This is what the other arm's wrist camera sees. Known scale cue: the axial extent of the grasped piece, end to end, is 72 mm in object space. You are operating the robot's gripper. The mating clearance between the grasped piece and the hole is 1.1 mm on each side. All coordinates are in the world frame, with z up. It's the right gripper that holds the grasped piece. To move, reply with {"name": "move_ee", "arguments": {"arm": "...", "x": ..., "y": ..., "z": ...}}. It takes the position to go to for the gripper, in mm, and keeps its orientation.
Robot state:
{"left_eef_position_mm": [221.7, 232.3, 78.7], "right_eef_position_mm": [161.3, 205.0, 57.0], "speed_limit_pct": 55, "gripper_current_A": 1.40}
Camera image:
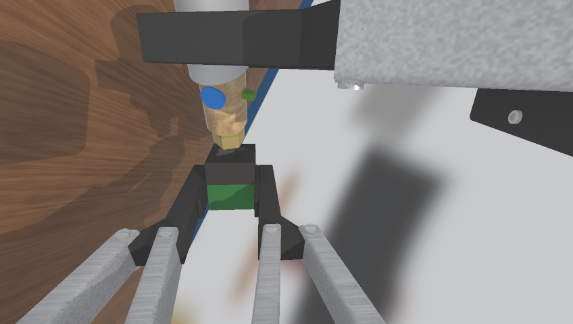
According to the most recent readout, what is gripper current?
1.40 A

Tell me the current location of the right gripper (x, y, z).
[161.3, 205.0, 57.0]
